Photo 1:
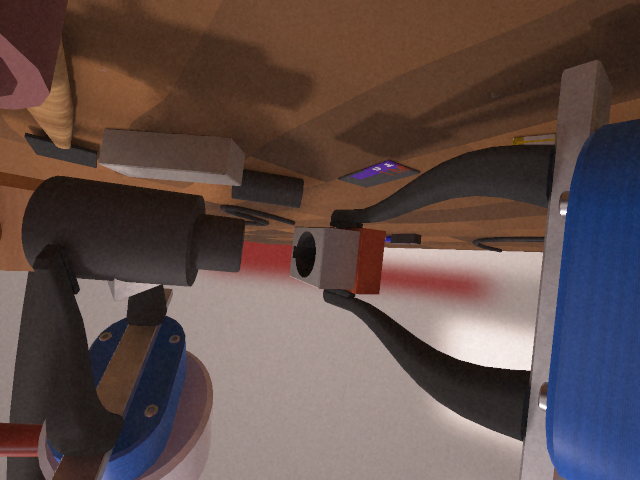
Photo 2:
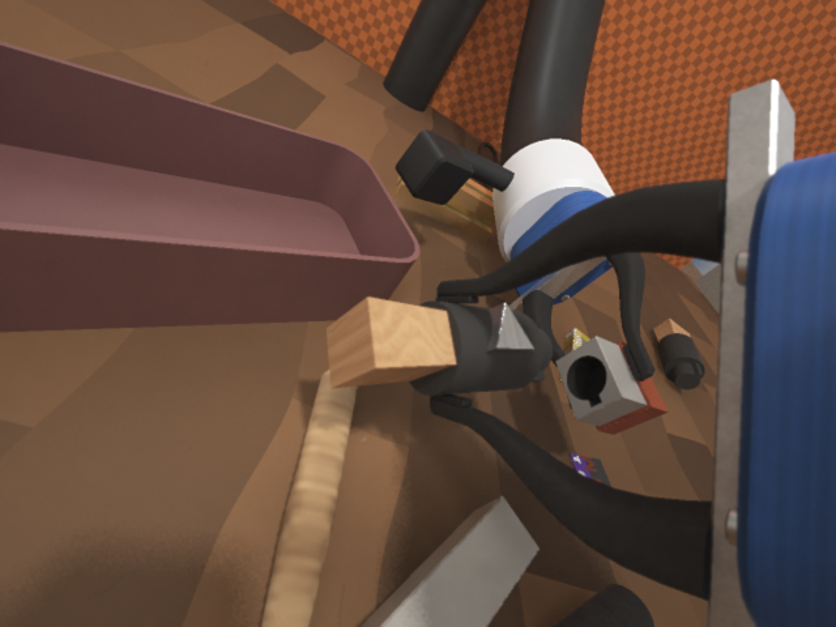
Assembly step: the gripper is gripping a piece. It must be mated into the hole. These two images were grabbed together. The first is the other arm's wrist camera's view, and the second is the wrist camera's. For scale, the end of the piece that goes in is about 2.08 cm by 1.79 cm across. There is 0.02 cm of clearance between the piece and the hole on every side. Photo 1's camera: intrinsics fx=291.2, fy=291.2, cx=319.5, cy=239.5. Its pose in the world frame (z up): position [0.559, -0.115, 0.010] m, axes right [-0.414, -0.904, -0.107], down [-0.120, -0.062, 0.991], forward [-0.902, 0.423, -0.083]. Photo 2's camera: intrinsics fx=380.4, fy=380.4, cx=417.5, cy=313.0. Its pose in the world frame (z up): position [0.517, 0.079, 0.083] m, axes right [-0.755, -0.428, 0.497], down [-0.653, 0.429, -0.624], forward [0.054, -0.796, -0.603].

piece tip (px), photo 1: (242, 245)
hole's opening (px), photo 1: (305, 254)
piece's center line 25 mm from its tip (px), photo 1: (160, 237)
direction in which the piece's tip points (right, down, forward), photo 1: [0.97, 0.12, 0.23]
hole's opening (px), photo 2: (585, 377)
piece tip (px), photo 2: (533, 350)
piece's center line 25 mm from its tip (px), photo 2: (488, 349)
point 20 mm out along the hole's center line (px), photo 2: (552, 366)
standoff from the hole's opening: 26.3 mm
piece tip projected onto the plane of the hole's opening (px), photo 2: (577, 365)
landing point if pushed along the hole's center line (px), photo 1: (312, 251)
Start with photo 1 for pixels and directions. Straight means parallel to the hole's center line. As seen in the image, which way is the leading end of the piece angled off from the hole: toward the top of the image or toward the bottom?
bottom
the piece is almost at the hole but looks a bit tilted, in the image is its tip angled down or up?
its tip is angled down.
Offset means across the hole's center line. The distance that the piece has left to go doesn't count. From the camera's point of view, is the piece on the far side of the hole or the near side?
The near side
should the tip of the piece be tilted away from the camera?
yes
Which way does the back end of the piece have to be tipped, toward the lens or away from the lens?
Toward the lens
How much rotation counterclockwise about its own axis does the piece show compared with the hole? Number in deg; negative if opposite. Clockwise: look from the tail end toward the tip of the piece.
-14
